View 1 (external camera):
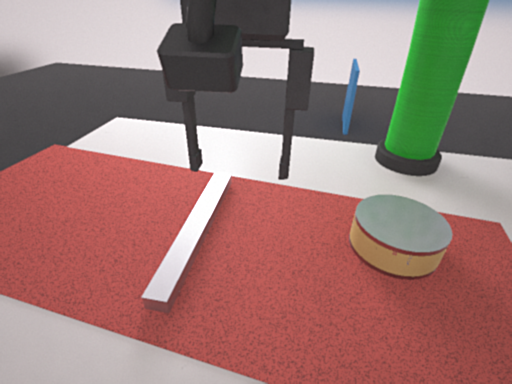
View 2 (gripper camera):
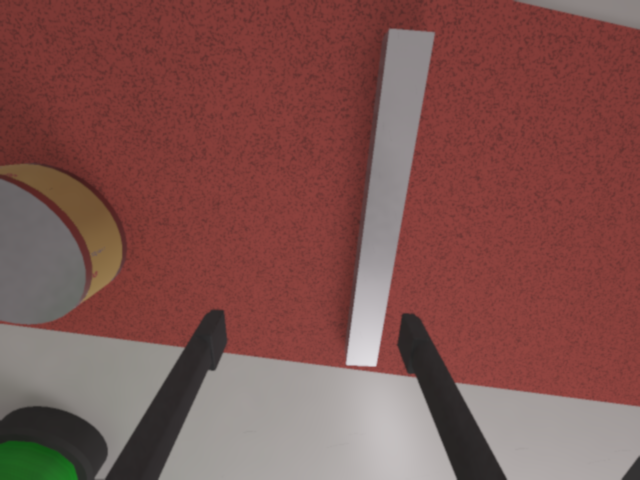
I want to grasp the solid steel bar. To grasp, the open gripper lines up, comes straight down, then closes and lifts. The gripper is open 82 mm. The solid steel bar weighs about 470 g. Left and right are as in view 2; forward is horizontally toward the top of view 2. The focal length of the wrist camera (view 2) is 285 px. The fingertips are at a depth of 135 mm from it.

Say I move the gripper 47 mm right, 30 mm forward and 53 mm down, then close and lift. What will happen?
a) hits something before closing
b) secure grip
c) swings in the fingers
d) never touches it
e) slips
b
